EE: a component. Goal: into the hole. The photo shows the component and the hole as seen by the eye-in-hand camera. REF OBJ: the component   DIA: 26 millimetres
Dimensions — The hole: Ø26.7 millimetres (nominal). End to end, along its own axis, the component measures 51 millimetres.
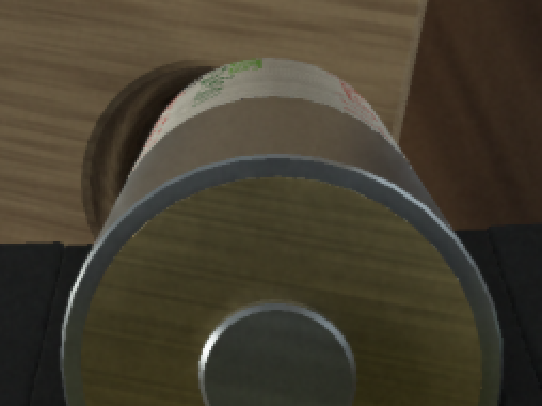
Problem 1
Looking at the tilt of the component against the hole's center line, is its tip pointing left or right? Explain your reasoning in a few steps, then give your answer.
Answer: Tip at (267,183)
50 mm back along its center line: (276,371)
If it were straight, that would be at (156,224)
The difference has a component of 116.6 px right
At about 16.73 px/mm, that's 116.6 / 16.73 = 7.0 mm
Its tail end leans asin(7.0 / 50) = 8° that way, so its tip points left
Answer: left
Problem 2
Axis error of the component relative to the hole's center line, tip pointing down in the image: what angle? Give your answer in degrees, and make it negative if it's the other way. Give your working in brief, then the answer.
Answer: Tip at (267,183)
50 mm back along its center line: (276,371)
If it were straight, that would be at (156,224)
The difference has a component of 145.5 px down in the image
At about 16.89 px/mm, that's 145.5 / 16.89 = 8.6 mm
Its tail end leans asin(8.6 / 50) = 10° that way, so its tip points up in the image
Answer: -10
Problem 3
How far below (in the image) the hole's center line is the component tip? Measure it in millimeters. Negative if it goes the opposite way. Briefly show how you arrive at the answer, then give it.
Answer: Tip at (267,183), hole at (200,184)
Gap along the axis ≈ 9.5 mm
Pushed straight in, it lands at (278,179)
Its miss has a component of 5.8 px up in the image
Scale that way ≈ 8.94 px/mm
Offset = 5.8 / 8.94 = 0.6 mm
Answer: -0.6
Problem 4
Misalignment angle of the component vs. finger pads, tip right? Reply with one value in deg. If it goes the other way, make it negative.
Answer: 0
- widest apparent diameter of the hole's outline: 236 px
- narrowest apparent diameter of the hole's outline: 230 px
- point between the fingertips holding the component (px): (272,285)
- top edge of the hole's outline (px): (201,66)
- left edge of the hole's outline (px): (88,182)
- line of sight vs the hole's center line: 11 degrees
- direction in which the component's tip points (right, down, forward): [0.12, -0.19, 0.97]
